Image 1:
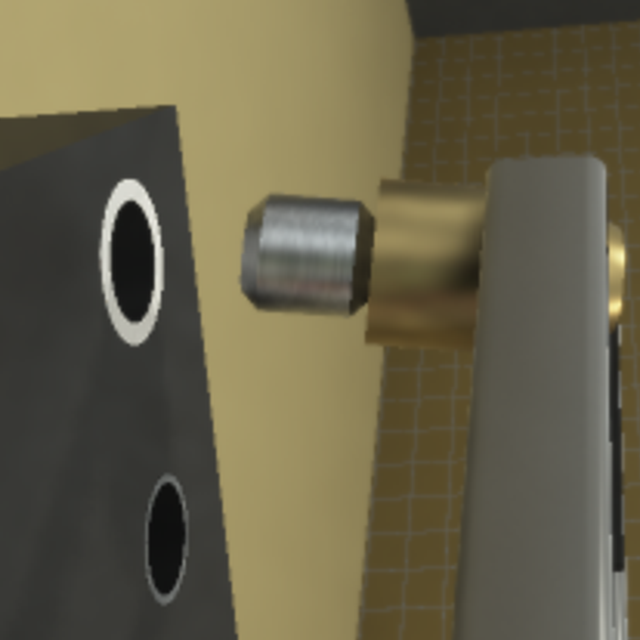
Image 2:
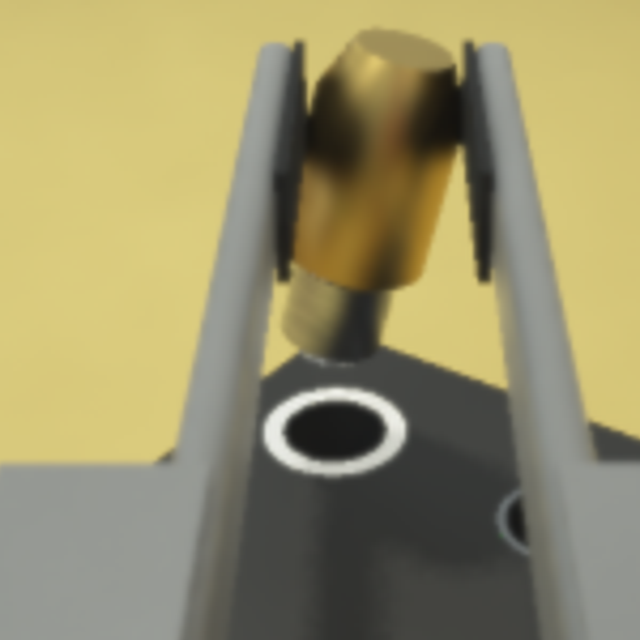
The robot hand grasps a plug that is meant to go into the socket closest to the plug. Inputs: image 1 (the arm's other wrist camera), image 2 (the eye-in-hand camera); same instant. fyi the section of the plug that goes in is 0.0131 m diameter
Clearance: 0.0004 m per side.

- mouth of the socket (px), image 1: (133, 261)
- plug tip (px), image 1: (246, 250)
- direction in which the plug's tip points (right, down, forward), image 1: [-0.99, -0.09, -0.09]
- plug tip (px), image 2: (327, 345)
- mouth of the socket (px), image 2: (335, 430)
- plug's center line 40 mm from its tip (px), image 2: (401, 60)
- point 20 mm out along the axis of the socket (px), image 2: (332, 298)
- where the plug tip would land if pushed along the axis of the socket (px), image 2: (328, 431)
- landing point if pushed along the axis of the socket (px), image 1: (130, 258)

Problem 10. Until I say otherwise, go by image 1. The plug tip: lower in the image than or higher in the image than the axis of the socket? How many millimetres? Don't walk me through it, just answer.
0 mm

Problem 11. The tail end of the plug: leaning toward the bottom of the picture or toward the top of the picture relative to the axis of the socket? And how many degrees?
down, 9°

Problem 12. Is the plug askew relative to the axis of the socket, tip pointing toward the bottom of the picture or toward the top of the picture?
up

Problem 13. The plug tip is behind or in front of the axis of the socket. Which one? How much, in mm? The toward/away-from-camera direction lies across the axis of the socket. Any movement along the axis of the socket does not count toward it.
in front, 1 mm

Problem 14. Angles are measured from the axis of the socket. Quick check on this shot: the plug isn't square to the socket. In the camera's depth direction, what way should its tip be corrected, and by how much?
Away from the camera, 11°

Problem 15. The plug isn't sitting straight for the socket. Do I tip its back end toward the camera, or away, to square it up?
Toward
